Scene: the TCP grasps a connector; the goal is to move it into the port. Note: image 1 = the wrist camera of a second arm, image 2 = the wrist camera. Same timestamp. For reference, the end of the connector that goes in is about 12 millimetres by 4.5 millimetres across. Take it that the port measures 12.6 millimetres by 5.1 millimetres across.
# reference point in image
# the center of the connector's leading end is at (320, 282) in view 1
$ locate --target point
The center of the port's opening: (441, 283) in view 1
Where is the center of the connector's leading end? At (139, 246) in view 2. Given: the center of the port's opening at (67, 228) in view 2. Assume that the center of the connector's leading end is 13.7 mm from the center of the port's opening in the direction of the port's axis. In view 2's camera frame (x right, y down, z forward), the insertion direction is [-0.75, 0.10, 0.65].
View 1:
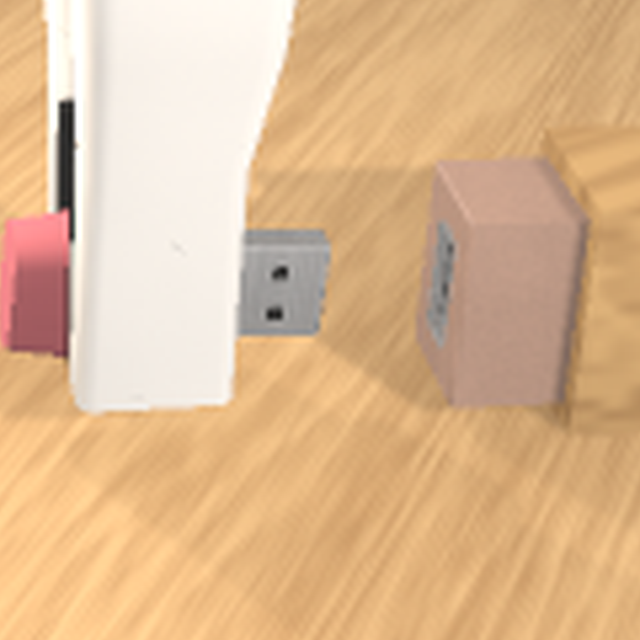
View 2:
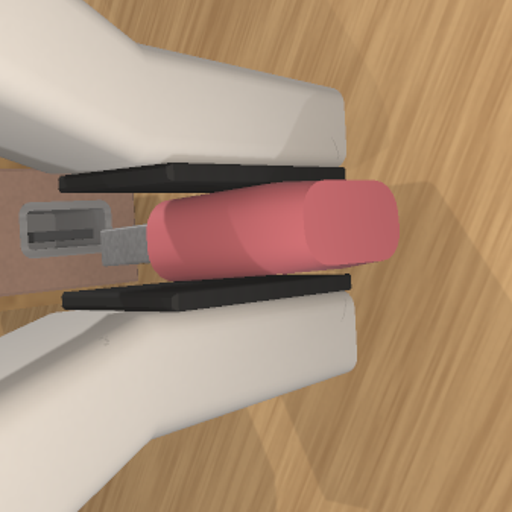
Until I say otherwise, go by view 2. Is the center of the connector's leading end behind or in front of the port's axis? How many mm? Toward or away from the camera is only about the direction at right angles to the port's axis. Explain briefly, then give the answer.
View 2: tip at (139, 246), port at (67, 228)
View 1: tip at (320, 282), port at (441, 283)
Let g be the gap along the axis, d the offset away from view 2's camera, and s the offset downward in view 2
s ≈ 3.1 mm
In view 2 it looks 8.7 mm out along the axis: 0.58 g + 0.82 d - 0.02 s = 8.7
In view 1 it looks 14.1 mm out along the axis: 0.96 g + 0.13 d + 0.25 s = 14.1
Solving: g = 13.8 mm, d = 1.0 mm
Answer: 1.0 mm behind
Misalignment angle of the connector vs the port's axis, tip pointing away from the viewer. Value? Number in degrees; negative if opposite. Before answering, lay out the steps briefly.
If it were straight, the connector would be seen about 39° from end-on
It's seen about 37° from end-on
Its tail end leans 39 - 37 = 2° toward the viewer, so its tip points away from the viewer
Answer: 2
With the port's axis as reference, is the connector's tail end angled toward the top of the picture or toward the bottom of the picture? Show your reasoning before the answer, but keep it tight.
Tip at (139, 246)
30 mm back along its center line: (307, 226)
If it were straight, that would be at (316, 234)
The difference has a component of 8.3 px toward the top of the picture
At about 9.3 px/mm, that's 8.3 / 9.3 = 0.9 mm
Its tail end leans asin(0.9 / 30) = 2° that way, so its tip points toward the bottom of the picture
Answer: up
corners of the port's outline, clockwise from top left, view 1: (441, 225), (453, 245), (441, 341), (430, 319)
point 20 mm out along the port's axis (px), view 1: (274, 288)
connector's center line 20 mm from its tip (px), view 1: (151, 283)
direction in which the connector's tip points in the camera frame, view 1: [0.95, 0.01, 0.32]
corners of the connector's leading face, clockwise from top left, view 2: (99, 230), (175, 227), (177, 261), (101, 266)
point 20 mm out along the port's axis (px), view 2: (163, 219)
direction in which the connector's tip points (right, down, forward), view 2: [-0.72, 0.13, 0.68]
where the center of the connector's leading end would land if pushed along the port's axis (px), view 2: (75, 250)
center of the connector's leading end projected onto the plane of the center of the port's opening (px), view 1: (433, 279)
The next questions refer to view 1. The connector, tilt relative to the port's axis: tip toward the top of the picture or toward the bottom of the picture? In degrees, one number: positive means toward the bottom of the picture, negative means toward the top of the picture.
1
